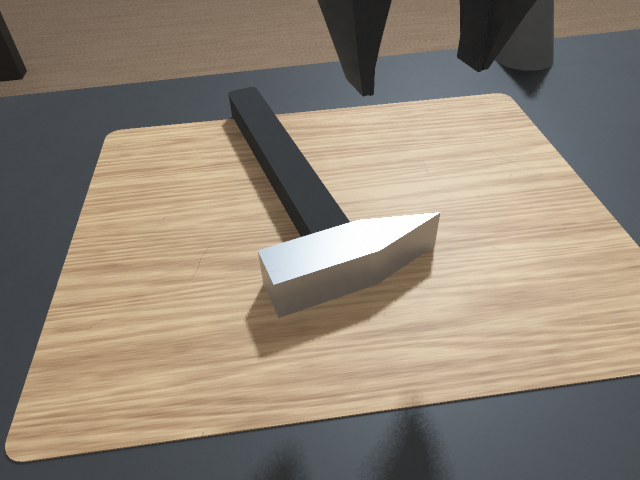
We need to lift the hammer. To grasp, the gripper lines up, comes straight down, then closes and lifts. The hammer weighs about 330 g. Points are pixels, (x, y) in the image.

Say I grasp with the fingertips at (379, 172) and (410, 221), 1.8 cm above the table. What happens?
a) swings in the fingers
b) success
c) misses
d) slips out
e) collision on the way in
e
